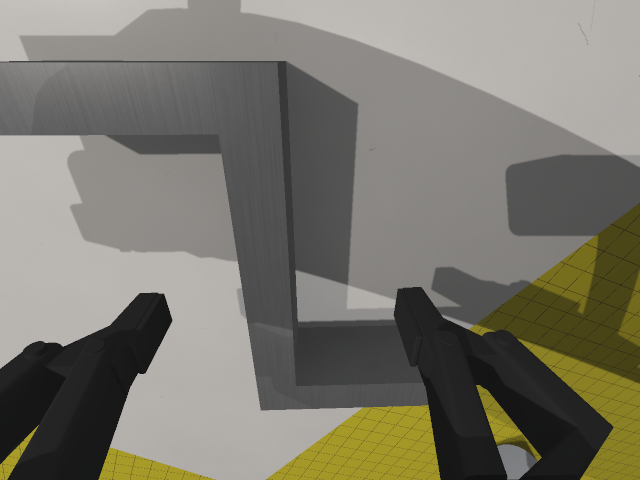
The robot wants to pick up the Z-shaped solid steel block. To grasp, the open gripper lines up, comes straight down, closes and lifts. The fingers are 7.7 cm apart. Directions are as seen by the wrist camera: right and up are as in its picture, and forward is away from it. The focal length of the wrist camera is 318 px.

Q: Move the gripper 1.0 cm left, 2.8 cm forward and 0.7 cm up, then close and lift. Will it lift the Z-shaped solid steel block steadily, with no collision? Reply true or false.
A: true

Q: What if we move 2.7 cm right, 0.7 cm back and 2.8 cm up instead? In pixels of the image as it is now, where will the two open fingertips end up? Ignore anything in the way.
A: (243, 224) and (483, 220)

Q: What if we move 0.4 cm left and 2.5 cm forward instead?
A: (188, 294) and (372, 290)

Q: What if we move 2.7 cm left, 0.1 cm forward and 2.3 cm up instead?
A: (91, 237) and (317, 233)

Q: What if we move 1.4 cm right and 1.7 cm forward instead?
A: (223, 297) and (419, 293)
